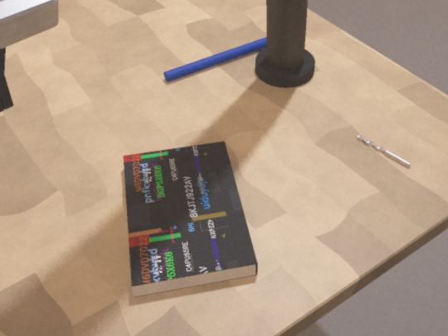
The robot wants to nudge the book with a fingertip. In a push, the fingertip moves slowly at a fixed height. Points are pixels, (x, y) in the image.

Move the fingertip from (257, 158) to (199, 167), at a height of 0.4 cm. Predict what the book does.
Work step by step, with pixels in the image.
In the image, it goes mostly left.
The center of mass is at (184, 210).
The push's line passes above the center of mass.
Pushing left, above the center of mass, turns it counterclockwise.
Answer: It slides, and turns counterclockwise by about 20° (seen from above).
